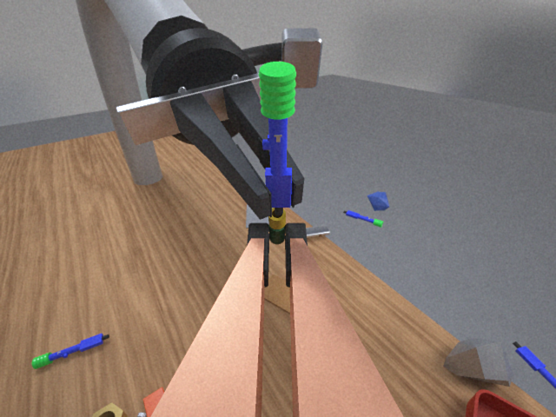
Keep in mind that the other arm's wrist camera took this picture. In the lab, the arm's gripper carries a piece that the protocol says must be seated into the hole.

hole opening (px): (277,213)
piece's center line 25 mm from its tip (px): (278,175)
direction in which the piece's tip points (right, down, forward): [0.01, 0.65, 0.76]
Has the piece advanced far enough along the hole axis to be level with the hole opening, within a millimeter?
yes
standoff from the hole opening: 0.2 mm
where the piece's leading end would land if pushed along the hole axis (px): (279,212)
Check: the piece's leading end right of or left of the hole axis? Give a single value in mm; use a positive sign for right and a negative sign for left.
+0.9
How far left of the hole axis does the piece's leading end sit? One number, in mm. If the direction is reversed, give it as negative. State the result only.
-0.9
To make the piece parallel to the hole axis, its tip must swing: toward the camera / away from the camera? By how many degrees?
1° away
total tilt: 2°
